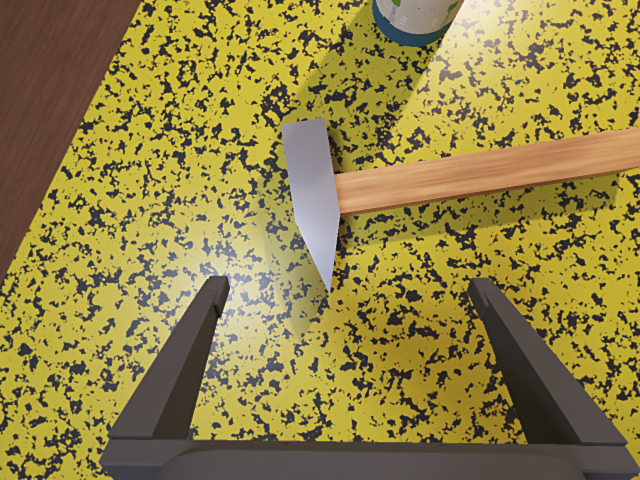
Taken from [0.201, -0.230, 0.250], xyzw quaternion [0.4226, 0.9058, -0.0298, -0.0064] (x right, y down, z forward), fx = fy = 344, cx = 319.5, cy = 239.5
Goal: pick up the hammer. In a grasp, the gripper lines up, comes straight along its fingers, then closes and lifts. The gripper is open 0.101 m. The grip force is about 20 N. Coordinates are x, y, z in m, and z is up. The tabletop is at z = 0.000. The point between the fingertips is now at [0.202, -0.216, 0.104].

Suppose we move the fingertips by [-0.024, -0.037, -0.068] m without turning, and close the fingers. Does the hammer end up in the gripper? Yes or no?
No

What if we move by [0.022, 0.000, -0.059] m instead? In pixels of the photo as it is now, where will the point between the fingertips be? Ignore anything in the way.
[317, 305]

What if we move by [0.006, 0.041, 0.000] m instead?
[415, 358]

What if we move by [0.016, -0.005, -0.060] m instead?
[318, 291]

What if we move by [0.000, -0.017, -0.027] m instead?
[318, 257]

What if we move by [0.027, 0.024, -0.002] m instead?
[351, 368]

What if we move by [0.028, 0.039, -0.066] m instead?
[360, 353]
